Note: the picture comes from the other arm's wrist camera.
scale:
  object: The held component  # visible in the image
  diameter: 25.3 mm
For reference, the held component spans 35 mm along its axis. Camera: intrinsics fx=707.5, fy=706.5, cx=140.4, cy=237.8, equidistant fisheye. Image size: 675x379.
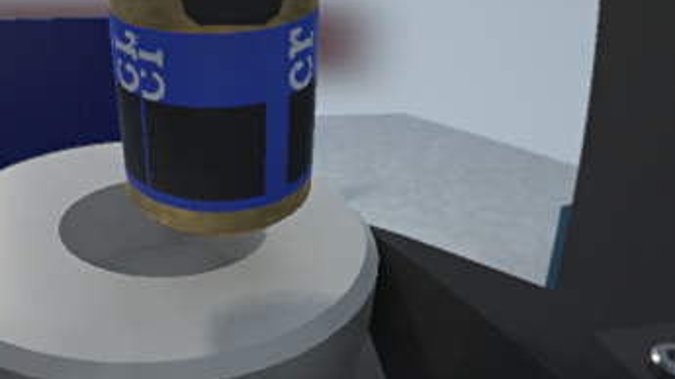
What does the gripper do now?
Tilt the held component's back end 2° right and 7° away from the camera, pivoting on its leading end. Move the held component 8.1 mm left and 6.8 mm away from the camera. Then slide it straight in.
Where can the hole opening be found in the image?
(163, 221)
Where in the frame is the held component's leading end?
(219, 192)
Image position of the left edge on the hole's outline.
(59, 221)
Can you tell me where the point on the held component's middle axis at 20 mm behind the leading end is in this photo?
(215, 57)
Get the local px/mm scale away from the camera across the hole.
3.1
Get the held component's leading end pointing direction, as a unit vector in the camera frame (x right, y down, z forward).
[0.08, 0.81, 0.59]
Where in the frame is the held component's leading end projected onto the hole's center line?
(162, 172)
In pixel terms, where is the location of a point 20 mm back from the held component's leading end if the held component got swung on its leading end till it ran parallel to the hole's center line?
(220, 51)
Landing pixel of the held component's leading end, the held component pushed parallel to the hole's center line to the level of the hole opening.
(218, 243)
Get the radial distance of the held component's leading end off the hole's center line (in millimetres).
10.6 mm
